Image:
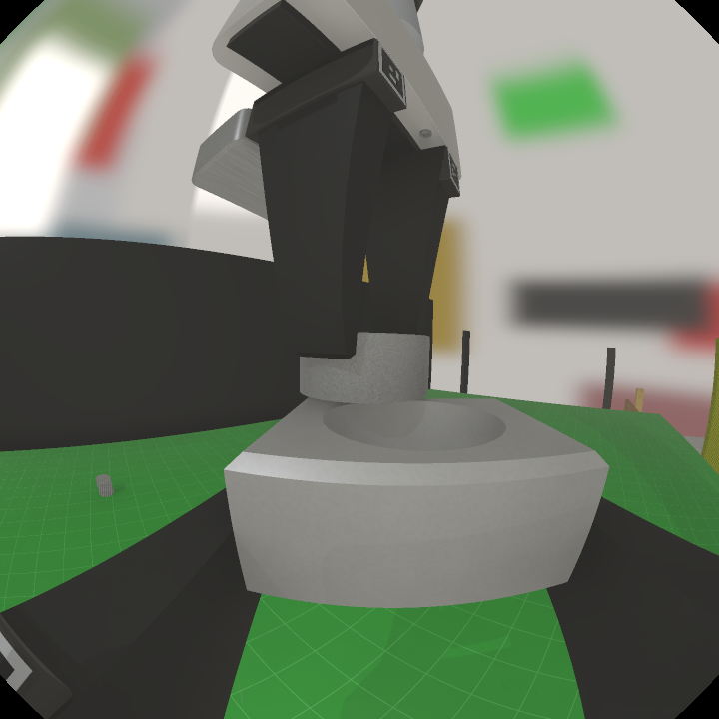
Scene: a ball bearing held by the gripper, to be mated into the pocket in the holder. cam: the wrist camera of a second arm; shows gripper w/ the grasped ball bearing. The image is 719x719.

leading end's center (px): (363, 390)
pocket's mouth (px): (414, 418)
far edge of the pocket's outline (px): (408, 400)
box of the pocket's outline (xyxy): [322, 400, 506, 450]
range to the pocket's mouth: 7.0 cm
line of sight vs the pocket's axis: 75°
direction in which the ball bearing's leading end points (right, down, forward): [-0.02, 1.00, 0.05]
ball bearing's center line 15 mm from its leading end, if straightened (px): (364, 344)
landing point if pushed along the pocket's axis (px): (363, 395)
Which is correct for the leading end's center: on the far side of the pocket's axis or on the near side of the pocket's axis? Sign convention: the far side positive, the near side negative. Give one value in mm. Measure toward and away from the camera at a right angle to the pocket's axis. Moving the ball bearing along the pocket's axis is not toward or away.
28
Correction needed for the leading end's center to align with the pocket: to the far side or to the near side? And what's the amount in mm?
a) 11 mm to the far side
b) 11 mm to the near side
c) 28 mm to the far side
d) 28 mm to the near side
d
